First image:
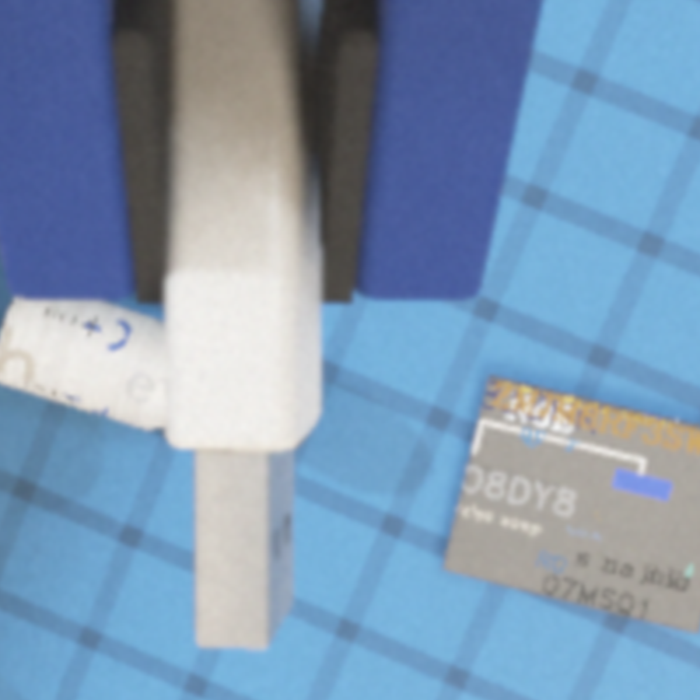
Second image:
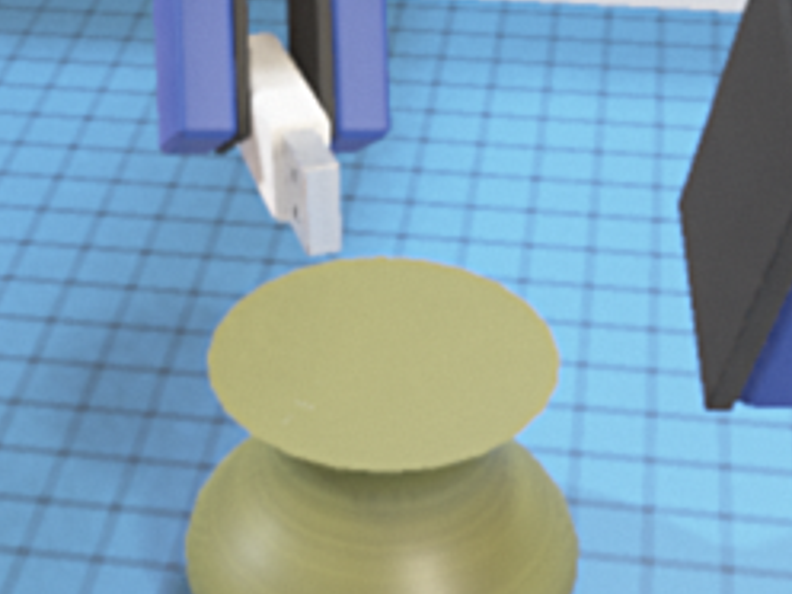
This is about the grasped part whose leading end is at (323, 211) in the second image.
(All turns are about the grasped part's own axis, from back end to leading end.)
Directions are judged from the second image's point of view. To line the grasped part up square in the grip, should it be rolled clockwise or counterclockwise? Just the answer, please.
Clockwise

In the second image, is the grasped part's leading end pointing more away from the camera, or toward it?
Toward

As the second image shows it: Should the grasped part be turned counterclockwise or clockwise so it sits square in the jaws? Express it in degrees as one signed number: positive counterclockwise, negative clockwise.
-8

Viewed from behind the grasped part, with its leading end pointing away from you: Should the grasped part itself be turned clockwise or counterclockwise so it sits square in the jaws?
Counterclockwise
